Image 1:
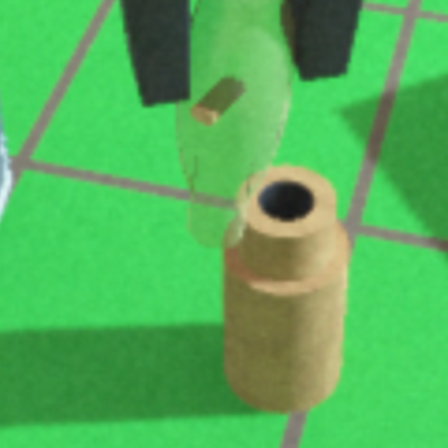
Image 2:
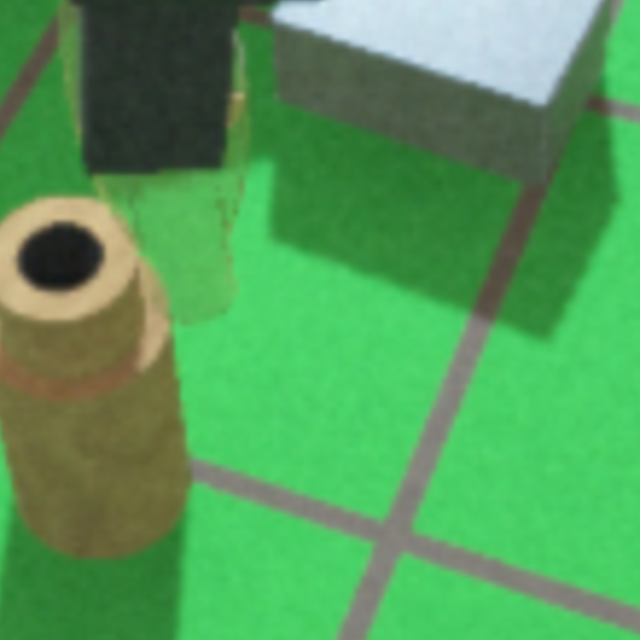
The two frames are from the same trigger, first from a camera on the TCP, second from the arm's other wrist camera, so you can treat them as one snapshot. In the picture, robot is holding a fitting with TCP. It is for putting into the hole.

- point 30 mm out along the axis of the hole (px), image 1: (291, 17)
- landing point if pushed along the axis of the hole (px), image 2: (200, 359)
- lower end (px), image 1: (215, 229)
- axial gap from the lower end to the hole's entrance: 8.6 mm
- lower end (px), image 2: (193, 293)
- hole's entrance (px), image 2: (60, 257)
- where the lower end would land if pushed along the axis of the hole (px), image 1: (216, 277)
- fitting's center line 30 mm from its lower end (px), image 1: (242, 21)

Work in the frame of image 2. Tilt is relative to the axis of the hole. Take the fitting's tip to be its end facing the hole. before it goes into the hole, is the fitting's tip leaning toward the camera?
yes

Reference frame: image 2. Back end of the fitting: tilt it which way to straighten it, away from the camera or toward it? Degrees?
Toward the camera, 6.9°
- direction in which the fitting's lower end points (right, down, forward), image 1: [-0.08, 0.79, 0.61]
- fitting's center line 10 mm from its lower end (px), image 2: (176, 199)
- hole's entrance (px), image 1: (286, 200)
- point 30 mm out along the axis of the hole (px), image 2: (12, 3)

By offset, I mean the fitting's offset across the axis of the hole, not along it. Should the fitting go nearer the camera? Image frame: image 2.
No

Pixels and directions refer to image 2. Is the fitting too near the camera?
Yes
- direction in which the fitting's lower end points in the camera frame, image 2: [0.15, 0.75, 0.65]

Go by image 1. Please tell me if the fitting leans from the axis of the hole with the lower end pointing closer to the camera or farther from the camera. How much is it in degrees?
closer, 3.8°

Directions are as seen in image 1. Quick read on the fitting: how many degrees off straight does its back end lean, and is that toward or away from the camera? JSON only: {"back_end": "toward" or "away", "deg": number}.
{"back_end": "away", "deg": 3.8}
